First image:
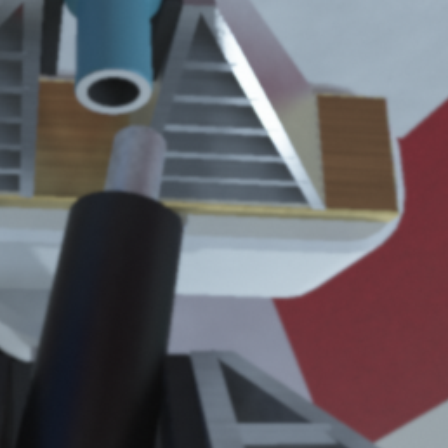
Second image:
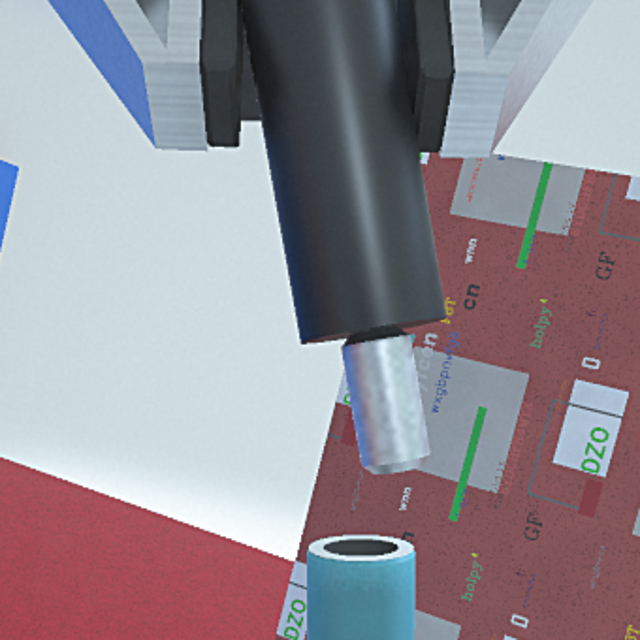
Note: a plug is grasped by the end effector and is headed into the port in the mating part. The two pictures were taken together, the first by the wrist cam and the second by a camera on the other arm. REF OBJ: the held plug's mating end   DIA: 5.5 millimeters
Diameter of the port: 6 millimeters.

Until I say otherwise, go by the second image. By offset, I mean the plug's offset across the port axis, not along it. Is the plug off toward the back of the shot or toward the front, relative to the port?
Toward the back
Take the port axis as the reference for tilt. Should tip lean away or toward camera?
away
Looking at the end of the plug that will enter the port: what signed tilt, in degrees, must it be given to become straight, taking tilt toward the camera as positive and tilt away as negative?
-4°
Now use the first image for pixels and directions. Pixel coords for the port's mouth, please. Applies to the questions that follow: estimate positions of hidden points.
[113, 92]
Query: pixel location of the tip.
[141, 136]
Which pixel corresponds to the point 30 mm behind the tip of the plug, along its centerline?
[92, 411]
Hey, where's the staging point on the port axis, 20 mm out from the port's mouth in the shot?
[114, 258]
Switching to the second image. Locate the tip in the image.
[397, 469]
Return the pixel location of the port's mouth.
[361, 547]
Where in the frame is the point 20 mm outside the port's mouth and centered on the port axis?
[361, 290]
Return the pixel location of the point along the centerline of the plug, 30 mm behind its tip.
[331, 84]
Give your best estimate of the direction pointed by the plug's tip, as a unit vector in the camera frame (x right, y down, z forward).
[0.17, 0.98, 0.07]
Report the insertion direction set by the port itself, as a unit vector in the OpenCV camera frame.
[0.00, 0.99, 0.14]
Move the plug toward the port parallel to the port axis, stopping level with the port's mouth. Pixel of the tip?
[397, 545]
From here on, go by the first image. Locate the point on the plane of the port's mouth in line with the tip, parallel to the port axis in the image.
[140, 90]
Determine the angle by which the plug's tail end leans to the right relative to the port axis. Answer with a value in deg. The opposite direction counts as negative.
-9
